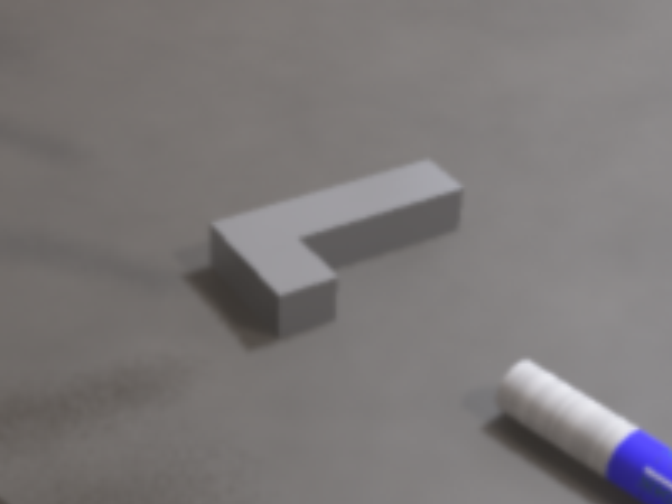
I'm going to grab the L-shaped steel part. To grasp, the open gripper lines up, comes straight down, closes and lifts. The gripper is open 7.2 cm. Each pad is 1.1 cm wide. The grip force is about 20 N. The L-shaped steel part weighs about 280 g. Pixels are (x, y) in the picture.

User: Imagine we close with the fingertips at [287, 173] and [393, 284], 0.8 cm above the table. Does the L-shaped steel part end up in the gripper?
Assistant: Yes.
